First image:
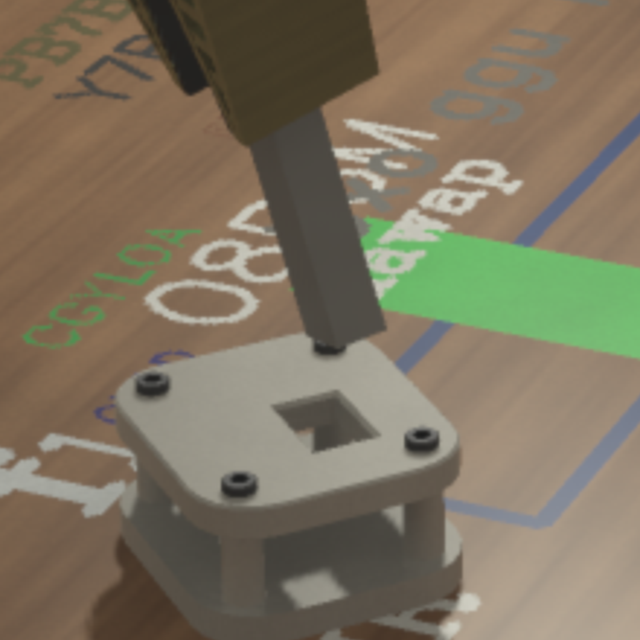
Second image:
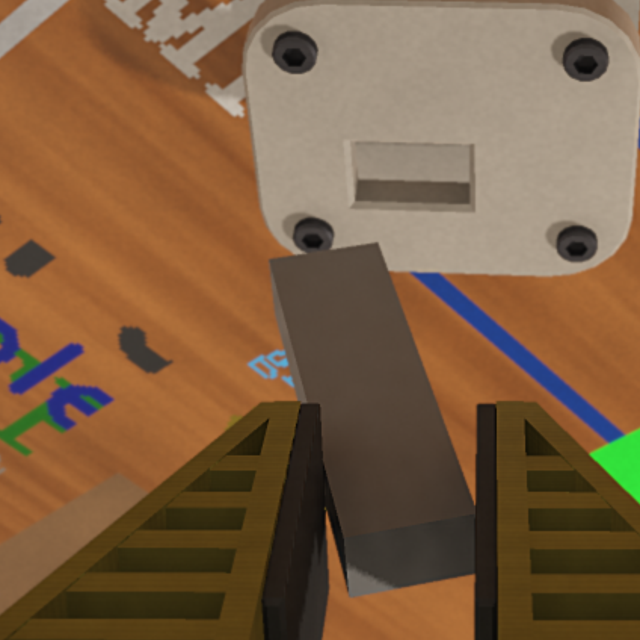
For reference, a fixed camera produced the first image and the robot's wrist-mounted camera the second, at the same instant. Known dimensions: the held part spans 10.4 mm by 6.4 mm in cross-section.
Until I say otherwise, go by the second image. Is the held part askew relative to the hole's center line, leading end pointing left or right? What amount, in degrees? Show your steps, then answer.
Leading end at (326, 278)
30 mm back along its center line: (389, 481)
If it were straight, that would be at (283, 527)
The difference has a component of 97.9 px right
At about 12.22 px/mm, that's 97.9 / 12.22 = 8.0 mm
Its tail end leans asin(8.0 / 30) = 15° that way, so its leading end points left
So: 15° left
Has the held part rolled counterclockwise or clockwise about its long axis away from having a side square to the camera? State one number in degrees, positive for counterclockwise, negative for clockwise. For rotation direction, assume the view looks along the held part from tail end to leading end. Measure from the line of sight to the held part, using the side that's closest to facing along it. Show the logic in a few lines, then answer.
Across its leading end, its midline runs from (271, 287) to (379, 270)
Square to the camera, that would run from (273, 294) to (378, 262)
So it's rolled about 10° clockwise
So: -10
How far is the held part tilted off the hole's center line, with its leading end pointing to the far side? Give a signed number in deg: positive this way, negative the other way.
12
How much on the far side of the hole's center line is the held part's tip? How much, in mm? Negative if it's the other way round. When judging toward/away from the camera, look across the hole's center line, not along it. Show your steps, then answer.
The second image: leading end at (326, 278), hole at (410, 176)
The first image: leading end at (346, 333), hole at (325, 420)
Let g be the gap along the axis, d the offset away from the second image's camera, and s the offset to the right in the second image
s ≈ -6.7 mm
In the second image it looks 10.5 mm out along the axis: 0.64 g + 0.76 d + 0.02 s = 10.5
In the first image it looks 2.8 mm across the axis (right is positive): 0.97 d - 0.23 s = 2.8
Solving: g = 15.1 mm, d = 1.3 mm
So: 1.3
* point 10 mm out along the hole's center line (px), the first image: (323, 347)
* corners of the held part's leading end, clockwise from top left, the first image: (306, 336), (355, 317), (387, 329), (338, 349)
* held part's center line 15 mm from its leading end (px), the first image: (310, 213)
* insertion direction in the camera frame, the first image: [-0.02, 0.91, 0.42]
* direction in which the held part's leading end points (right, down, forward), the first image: [0.25, 0.94, 0.23]
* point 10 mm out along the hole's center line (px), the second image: (401, 243)
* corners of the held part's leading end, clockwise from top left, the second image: (268, 258), (378, 242), (381, 297), (274, 314)
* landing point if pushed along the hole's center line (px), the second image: (343, 176)
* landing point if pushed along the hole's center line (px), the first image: (350, 445)
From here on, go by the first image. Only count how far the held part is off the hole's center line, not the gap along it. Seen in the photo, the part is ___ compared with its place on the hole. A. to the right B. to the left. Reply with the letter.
A
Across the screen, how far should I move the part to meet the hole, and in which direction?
2.8 mm to the left
